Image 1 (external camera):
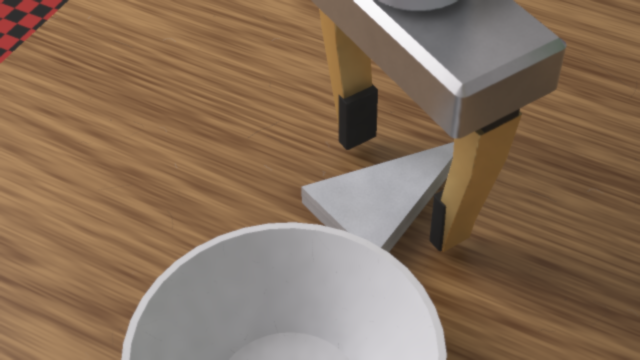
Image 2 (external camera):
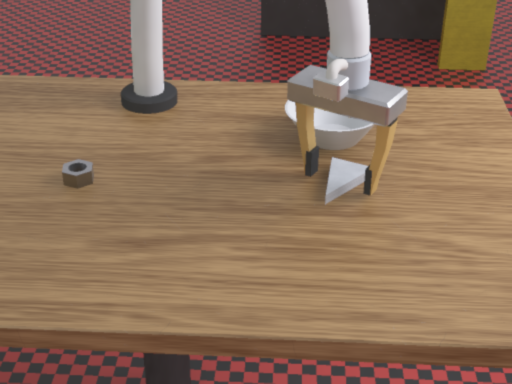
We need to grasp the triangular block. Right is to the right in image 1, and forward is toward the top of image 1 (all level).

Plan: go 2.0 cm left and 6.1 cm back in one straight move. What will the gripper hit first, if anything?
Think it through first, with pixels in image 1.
Path of the gripper's tip: (401, 186) to (370, 276)
Height above the table: 0.8 cm to 0.8 cm
After 2.7 cm, a finger hits the triangular block at (334, 177).
Answer: The triangular block
